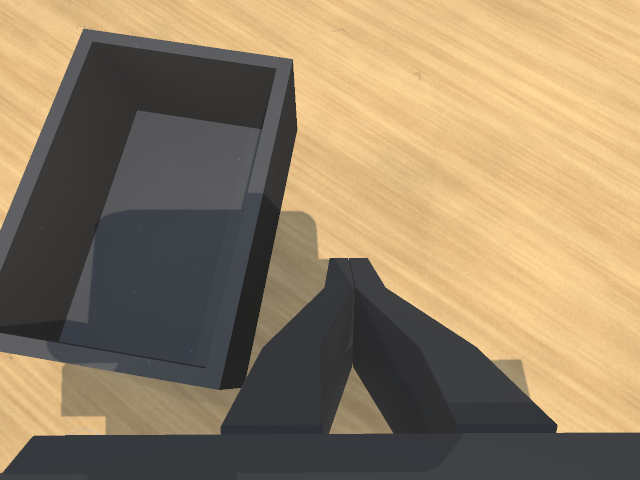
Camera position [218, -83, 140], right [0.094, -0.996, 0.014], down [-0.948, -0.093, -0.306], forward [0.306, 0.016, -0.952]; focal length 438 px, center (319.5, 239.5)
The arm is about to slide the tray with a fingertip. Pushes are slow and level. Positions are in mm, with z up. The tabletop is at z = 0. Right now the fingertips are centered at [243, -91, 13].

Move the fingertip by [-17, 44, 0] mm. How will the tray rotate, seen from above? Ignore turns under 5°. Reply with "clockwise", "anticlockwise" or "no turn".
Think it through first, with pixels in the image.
The push goes from [347, 293] to [189, 337].
In the image, it goes mostly left.
The center of mass is at [169, 216].
The push's line passes below the center of mass.
Pushing left, below the center of mass, turns it clockwise.
Answer: clockwise
